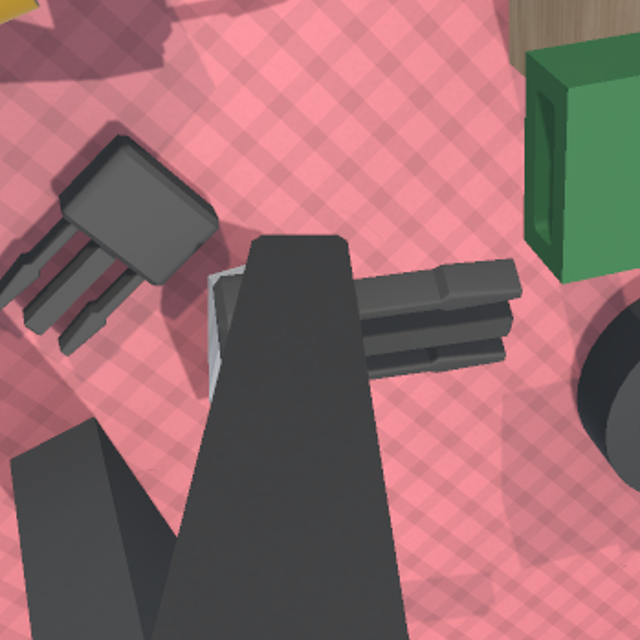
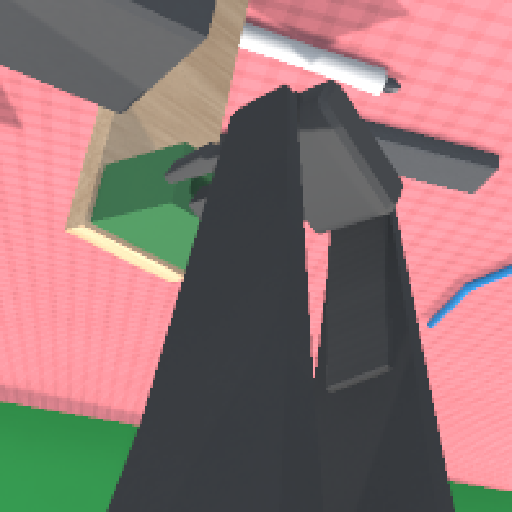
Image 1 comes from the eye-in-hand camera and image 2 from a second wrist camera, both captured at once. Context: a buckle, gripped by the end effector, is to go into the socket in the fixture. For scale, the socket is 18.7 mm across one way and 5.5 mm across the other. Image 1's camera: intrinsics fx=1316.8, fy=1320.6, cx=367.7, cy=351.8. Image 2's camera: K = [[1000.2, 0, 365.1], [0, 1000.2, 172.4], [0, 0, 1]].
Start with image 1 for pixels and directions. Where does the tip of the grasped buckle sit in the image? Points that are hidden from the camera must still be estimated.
(508, 311)
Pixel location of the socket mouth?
(544, 169)
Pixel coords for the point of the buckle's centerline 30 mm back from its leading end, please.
(257, 345)
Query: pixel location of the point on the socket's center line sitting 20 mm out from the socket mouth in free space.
(384, 200)
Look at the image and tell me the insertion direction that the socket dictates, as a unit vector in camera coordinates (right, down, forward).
[0.95, -0.21, 0.21]
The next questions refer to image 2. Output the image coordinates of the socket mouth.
(227, 201)
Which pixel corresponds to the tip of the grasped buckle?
(197, 204)
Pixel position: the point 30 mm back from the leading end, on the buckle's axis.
(343, 153)
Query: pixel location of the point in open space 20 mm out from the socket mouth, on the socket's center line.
(311, 182)
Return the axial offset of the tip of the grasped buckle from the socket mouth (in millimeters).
8 mm
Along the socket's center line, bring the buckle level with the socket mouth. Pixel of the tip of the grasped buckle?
(165, 212)
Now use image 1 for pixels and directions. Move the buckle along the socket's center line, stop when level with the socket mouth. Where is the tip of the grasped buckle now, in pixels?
(569, 298)
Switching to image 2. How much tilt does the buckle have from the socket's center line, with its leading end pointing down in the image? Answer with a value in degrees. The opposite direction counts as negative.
5
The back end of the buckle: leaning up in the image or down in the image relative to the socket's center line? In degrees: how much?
up, 5°
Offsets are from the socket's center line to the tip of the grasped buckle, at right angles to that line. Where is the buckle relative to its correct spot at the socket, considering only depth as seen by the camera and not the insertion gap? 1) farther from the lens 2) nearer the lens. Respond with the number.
2
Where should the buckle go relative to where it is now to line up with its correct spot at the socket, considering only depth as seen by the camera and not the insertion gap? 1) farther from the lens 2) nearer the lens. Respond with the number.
1
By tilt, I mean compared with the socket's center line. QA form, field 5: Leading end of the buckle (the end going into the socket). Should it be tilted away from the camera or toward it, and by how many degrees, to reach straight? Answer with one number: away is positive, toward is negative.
4°
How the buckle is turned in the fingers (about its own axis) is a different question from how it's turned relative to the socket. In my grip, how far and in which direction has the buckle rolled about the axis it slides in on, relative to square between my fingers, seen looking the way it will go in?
15° clockwise
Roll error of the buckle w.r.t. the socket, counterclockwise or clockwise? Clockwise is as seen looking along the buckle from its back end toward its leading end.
clockwise
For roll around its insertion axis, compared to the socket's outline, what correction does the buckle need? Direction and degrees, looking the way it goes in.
Counterclockwise 26°
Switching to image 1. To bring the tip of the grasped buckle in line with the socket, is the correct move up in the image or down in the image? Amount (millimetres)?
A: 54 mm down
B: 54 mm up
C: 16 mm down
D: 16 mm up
D
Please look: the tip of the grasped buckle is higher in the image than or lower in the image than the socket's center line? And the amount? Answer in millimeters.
lower, 16 mm
